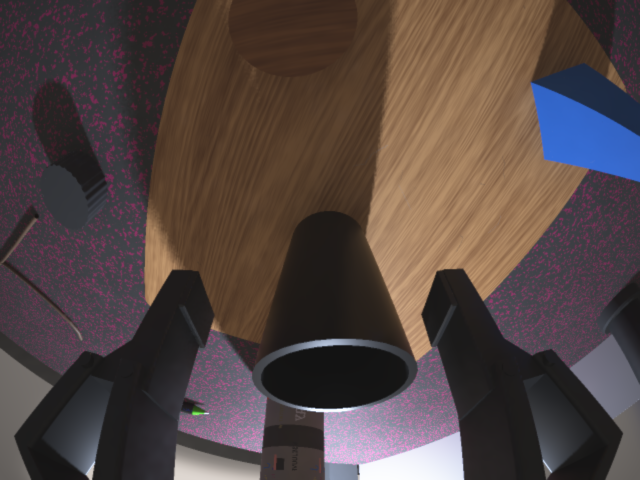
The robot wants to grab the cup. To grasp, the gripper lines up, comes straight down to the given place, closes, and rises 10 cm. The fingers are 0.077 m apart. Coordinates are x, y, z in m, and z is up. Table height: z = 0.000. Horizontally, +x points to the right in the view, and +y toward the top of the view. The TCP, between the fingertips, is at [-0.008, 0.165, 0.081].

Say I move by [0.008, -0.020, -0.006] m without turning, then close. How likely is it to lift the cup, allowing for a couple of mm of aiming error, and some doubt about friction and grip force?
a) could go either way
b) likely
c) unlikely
b
